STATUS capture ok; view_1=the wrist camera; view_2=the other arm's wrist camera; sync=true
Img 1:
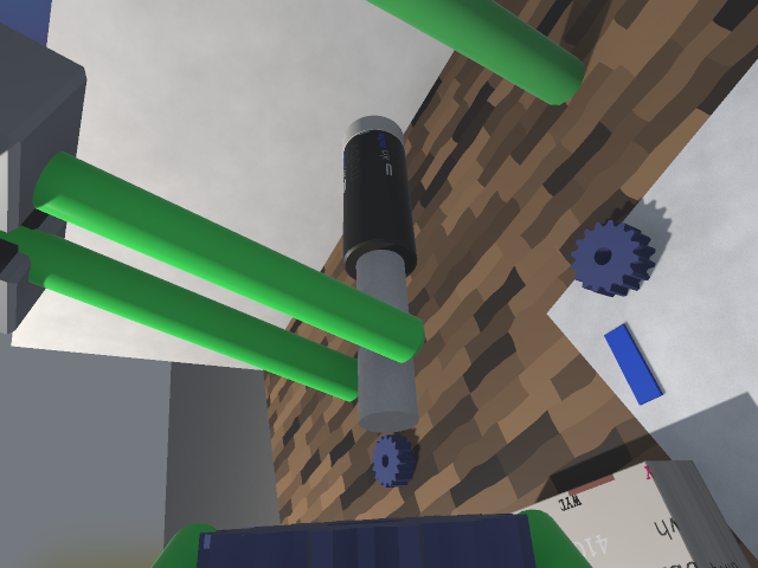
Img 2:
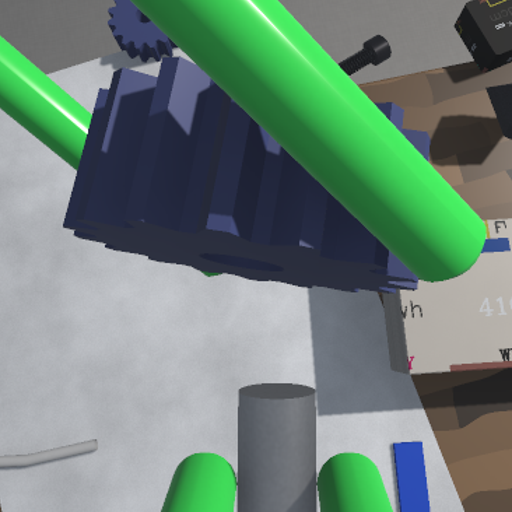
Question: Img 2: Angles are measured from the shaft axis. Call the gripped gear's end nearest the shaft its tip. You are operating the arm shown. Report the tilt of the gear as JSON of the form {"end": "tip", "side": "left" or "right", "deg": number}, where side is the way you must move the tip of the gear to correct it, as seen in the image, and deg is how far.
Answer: {"end": "tip", "side": "right", "deg": 9}
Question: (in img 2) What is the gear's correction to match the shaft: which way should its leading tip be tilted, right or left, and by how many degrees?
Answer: Right, 9 degrees
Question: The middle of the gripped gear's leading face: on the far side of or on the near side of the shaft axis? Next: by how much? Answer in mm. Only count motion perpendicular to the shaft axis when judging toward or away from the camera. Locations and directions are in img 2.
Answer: near side, 9 mm
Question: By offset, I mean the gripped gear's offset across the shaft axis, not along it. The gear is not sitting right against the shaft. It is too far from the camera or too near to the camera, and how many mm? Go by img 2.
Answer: Too near to the camera, by 9 mm.
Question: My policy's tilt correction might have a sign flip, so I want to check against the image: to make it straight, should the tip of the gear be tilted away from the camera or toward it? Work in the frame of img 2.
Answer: The tip should be tilted away from the camera.
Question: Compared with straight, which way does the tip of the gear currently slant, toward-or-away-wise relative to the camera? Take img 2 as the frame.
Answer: Toward the camera
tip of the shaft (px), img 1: (388, 422)
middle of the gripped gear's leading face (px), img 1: (365, 522)
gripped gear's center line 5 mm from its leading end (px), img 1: (367, 556)
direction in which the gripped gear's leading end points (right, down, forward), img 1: [-0.05, -0.91, 0.42]
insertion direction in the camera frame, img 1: [-0.04, -0.81, 0.59]
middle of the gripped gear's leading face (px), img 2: (241, 262)
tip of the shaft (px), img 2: (276, 390)
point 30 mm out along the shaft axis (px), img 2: (276, 208)
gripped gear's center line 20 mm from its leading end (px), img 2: (263, 141)
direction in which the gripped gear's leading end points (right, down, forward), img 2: [-0.16, 0.95, -0.27]
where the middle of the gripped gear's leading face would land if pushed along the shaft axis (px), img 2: (240, 403)
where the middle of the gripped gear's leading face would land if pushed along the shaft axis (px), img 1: (363, 406)
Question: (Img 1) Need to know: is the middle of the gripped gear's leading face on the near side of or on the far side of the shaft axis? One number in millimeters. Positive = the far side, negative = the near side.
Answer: -10
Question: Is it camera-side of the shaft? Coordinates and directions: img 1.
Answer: Yes.
